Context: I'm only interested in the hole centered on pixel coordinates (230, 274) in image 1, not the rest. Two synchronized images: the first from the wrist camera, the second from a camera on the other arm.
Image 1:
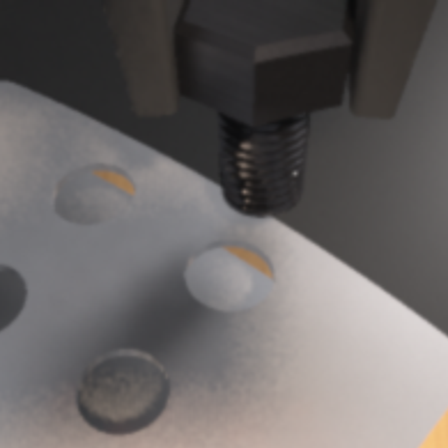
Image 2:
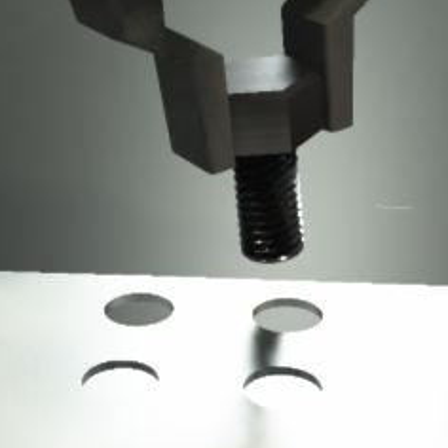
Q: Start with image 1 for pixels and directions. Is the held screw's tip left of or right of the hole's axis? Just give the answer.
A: Right
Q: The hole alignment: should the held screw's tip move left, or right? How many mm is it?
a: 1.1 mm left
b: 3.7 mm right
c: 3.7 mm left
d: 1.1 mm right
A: c
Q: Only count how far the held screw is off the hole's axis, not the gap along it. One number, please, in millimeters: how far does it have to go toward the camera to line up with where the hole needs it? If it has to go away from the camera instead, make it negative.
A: +14.6 mm
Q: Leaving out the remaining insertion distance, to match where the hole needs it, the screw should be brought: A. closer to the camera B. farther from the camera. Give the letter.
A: A
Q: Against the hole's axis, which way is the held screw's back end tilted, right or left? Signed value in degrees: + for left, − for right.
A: 5
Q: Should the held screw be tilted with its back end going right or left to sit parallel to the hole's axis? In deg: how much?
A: 5° right
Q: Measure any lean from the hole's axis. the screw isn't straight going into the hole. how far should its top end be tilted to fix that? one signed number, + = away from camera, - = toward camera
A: -2°
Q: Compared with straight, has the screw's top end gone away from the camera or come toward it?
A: Away
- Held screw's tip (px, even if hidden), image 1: (261, 190)
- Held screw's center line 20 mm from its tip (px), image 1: (263, 118)
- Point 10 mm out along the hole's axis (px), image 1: (233, 246)
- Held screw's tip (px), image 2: (272, 249)
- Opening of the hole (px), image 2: (287, 314)
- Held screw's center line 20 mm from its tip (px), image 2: (266, 176)
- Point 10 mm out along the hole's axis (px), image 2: (288, 278)
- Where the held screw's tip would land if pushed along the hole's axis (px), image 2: (271, 285)
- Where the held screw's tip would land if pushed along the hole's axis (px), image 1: (256, 220)
